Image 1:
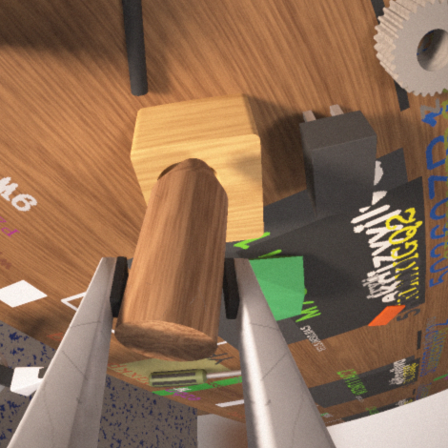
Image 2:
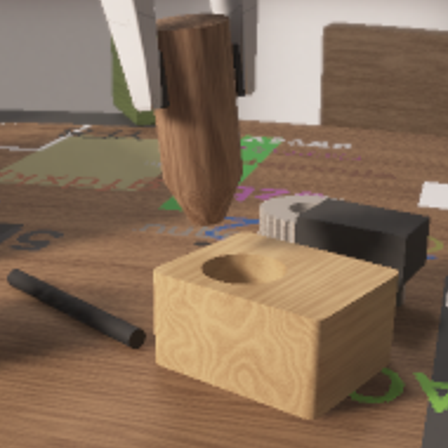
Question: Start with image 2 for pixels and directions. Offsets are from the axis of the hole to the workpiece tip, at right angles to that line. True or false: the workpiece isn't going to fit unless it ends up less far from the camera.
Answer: True

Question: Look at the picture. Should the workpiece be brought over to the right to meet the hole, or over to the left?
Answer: right

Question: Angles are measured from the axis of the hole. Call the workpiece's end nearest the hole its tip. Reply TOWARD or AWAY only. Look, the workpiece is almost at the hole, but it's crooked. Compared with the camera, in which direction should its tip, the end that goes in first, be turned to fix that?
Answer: TOWARD

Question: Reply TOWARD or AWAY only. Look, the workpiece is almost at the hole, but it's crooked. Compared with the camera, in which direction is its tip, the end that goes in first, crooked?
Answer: AWAY

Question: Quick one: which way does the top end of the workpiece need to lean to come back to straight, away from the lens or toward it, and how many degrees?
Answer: Away from the lens, 5°

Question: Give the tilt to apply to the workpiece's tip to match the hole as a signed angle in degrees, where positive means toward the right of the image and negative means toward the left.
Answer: -6°
